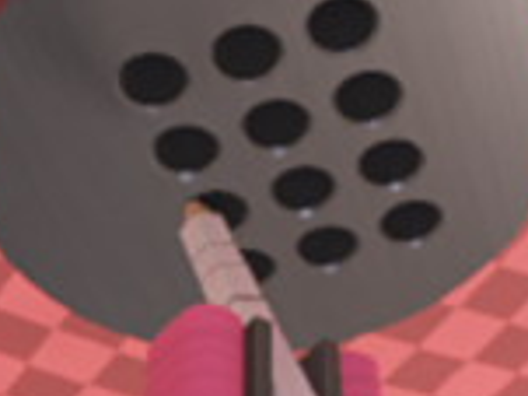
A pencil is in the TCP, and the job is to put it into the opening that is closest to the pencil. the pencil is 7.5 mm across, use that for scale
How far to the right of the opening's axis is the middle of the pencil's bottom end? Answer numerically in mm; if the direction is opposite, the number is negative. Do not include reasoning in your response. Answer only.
0.4
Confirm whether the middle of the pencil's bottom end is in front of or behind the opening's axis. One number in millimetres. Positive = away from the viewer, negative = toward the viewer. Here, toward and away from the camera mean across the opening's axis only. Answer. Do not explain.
-0.8
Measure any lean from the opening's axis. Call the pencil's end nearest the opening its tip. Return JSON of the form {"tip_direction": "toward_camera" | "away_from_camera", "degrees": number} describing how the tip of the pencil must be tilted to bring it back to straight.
{"tip_direction": "toward_camera", "degrees": 18}
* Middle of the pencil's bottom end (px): (189, 200)
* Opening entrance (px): (185, 152)
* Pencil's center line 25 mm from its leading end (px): (222, 272)
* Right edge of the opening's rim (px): (218, 151)
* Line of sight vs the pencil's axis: 27°
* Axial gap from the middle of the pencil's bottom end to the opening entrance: 12.8 mm
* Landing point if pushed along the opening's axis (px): (188, 149)
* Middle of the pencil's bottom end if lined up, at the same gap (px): (187, 203)
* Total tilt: 20°
